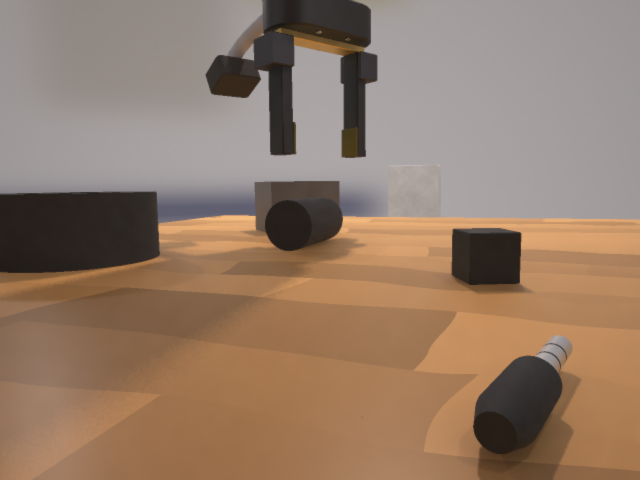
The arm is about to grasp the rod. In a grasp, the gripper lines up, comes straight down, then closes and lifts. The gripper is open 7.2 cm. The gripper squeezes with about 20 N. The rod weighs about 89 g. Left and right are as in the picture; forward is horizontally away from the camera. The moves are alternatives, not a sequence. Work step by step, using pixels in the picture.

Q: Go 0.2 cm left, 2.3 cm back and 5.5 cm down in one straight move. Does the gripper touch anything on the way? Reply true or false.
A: Path of the gripper's tip: (320, 156) to (319, 215)
Height above the table: 7.8 cm to 2.4 cm
After 4.5 cm, a finger hits the rod at (294, 201).
Answer: true

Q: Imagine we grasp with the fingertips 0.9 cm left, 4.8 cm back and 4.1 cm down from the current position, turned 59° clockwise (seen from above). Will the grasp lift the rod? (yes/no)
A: Open fingertips: (272, 201) and (351, 201)
Their height above the table: 3.7 cm
Way in: clear.
The fingers overlap it by 0.3 cm from their tips.
They meet a corner or a slope.
That's too steep for friction to hold.
Answer: no

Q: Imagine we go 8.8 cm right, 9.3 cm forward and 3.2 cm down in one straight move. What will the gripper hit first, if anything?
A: Path of the gripper's tip: (320, 156) to (397, 187)
Height above the table: 7.8 cm to 4.7 cm
Nothing is in the way.
Answer: Nothing

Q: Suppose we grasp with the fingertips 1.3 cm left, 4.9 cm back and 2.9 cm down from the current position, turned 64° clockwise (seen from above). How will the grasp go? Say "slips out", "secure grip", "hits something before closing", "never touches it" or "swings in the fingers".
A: Open fingertips: (268, 187) and (344, 186)
Their height above the table: 5.0 cm
Way in: clear.
Between the pads: nothing. They close 1.0 cm short of it.
Answer: never touches it

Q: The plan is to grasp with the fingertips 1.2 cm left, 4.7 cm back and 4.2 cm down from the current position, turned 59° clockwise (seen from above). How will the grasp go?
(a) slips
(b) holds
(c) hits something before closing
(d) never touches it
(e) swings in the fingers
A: Open fingertips: (269, 202) and (348, 202)
Their height above the table: 3.7 cm
Way in: clear.
The fingers overlap it by 0.3 cm from their tips.
They meet a corner or a slope.
That's too steep for friction to hold.
Answer: a

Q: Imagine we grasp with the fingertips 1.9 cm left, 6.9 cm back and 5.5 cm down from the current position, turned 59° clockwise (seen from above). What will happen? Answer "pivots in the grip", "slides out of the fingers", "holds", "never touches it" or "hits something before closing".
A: Open fingertips: (257, 219) and (340, 220)
Their height above the table: 2.3 cm
Way in: clear.
The fingers overlap it by 1.7 cm from their tips.
Width at the pads: 3.8 cm
Once gripped, the pads press on it about 15° from head-on.
Weight: about 89 g
Center of mass: (306, 221), 2.2 cm horizontally from the middle of where it's gripped
The pads can hold that.
Answer: holds
